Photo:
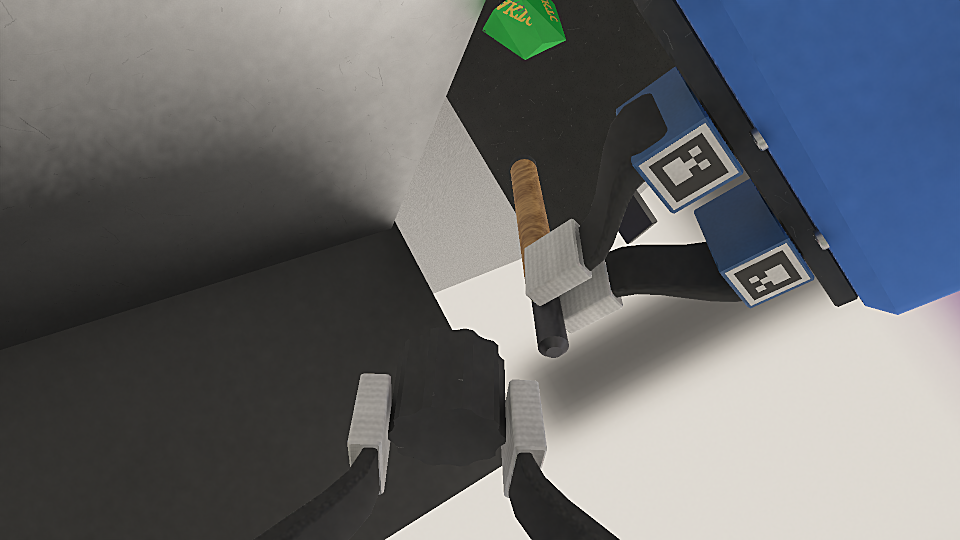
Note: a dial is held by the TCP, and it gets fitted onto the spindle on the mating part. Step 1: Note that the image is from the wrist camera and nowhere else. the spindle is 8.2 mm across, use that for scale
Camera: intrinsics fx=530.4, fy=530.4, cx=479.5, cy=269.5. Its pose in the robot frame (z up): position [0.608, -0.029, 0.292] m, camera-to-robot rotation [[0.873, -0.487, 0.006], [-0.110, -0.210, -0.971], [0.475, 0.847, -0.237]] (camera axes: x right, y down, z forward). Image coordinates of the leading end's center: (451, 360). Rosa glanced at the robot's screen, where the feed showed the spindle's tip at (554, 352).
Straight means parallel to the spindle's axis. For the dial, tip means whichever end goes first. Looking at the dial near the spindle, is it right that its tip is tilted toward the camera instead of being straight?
Yes

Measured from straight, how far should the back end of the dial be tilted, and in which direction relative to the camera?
4°, toward the camera

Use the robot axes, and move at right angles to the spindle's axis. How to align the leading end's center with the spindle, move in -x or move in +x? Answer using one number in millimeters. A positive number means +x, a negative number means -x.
+22.8

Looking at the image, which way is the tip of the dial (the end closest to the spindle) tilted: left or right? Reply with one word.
right

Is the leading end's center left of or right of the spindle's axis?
left

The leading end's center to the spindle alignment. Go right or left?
right

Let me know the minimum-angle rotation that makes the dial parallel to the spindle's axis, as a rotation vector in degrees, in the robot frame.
[-3, 2, -3]

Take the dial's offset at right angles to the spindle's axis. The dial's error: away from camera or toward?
Toward the camera.

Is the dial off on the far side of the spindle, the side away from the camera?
No

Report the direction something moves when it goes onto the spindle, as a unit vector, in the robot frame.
[0.30, -0.62, -0.73]
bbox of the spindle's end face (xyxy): [546, 346, 562, 358]
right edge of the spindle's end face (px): (562, 351)
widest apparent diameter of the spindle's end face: 17 px
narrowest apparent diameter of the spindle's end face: 11 px
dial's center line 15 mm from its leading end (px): (448, 413)
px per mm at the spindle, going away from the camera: 2.6
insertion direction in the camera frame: [-0.02, -0.63, 0.77]
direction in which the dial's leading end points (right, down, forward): [0.02, -0.69, 0.72]
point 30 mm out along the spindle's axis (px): (572, 456)
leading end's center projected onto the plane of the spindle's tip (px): (452, 349)
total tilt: 5°
